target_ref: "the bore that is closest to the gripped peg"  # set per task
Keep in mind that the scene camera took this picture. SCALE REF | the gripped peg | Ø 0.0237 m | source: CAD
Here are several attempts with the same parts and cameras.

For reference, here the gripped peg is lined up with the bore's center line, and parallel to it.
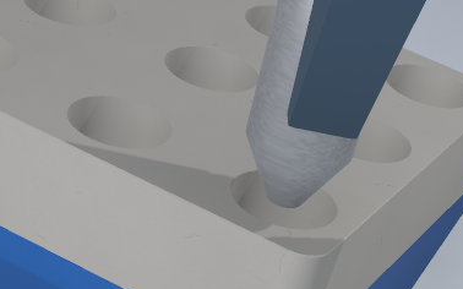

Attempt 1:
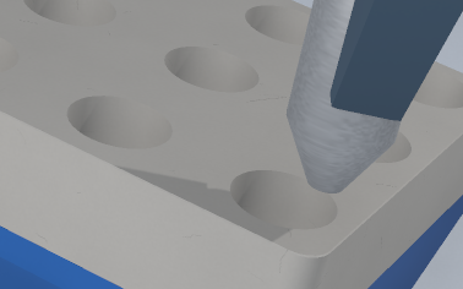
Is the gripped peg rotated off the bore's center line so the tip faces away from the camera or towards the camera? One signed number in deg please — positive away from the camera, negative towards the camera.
-2
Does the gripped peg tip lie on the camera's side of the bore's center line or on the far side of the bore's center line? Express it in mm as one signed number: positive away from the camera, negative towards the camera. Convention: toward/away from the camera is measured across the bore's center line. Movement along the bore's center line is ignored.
-2.4
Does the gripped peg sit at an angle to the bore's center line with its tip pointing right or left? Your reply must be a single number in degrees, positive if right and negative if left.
1
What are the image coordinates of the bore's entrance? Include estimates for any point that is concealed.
(284, 198)

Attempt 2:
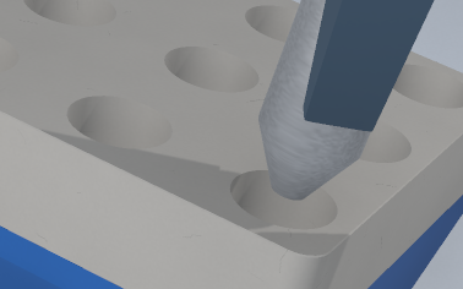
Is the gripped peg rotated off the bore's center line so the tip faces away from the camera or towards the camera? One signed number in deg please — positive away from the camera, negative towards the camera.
-3
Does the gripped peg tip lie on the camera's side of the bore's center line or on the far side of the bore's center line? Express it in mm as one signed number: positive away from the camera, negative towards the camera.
2.1
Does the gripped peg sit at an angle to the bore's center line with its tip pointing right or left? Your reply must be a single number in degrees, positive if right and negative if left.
-6
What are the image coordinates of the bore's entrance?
(284, 198)

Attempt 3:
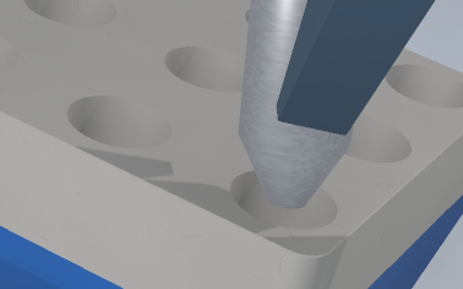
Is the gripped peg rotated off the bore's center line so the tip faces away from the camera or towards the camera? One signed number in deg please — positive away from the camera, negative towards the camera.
-10
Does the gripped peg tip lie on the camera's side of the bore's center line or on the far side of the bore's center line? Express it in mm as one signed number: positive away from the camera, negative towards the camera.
-7.6
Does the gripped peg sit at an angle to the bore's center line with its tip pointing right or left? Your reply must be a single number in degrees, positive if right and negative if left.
9
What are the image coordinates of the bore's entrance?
(284, 198)

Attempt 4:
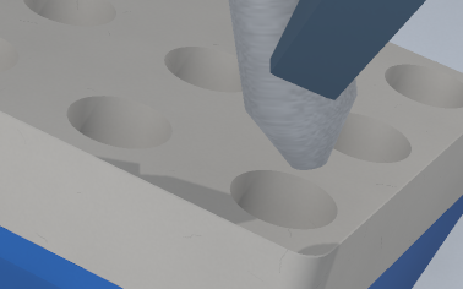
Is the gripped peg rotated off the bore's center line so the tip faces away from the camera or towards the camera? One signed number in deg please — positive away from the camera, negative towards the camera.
-3
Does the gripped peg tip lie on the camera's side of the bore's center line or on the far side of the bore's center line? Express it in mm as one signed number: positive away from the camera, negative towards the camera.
-2.1
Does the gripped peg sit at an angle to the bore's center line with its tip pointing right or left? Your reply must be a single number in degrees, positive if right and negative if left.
21
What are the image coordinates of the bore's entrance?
(284, 198)
